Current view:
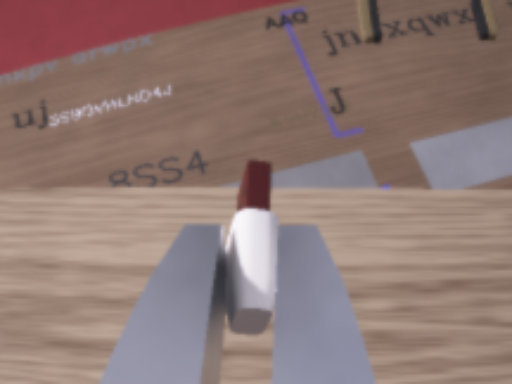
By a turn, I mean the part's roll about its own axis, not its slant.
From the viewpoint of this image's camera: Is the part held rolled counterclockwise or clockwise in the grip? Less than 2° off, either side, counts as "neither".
clockwise
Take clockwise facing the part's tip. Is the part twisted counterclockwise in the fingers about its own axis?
yes
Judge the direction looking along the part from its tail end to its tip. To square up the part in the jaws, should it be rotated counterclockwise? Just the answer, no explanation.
yes
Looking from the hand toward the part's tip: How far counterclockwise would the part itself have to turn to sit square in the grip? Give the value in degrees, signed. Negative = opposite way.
15
